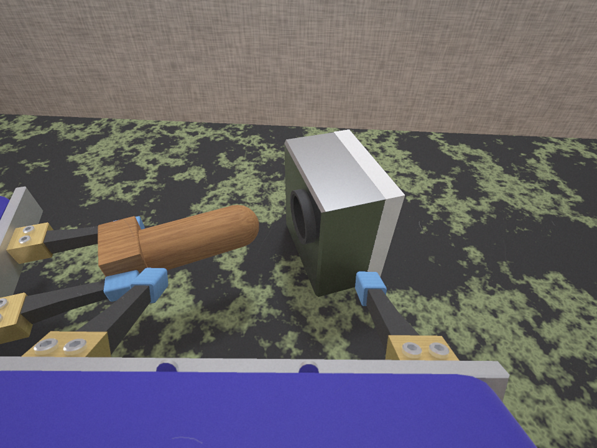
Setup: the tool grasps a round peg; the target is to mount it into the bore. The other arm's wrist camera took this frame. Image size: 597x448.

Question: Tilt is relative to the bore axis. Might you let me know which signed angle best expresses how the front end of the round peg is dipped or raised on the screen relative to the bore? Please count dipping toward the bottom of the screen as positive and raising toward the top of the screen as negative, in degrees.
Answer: -4°
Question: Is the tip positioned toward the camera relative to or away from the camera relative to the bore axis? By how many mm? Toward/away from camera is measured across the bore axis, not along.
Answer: Can't tell exactly from this view: probably between 5 mm toward and 7 mm away. A closer look or another angle would help.
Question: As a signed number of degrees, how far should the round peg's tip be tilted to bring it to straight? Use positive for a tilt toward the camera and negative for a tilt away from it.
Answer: +5°
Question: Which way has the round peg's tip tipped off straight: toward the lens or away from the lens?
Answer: Away from the lens, by 5°.
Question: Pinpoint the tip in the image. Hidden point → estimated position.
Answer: (257, 220)
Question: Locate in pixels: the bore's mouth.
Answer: (297, 217)
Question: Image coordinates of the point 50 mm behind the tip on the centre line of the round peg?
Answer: (174, 244)
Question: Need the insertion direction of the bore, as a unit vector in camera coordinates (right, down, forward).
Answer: [0.95, -0.20, 0.22]
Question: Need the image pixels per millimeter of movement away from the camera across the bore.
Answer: 0.4
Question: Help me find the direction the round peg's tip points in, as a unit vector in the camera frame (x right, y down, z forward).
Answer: [0.92, -0.28, 0.29]
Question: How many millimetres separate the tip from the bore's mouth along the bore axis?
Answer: 24 mm
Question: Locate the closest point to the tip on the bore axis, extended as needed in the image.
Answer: (259, 225)
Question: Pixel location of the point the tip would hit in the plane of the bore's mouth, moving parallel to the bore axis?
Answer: (295, 212)
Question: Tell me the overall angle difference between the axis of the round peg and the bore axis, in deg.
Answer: 6°
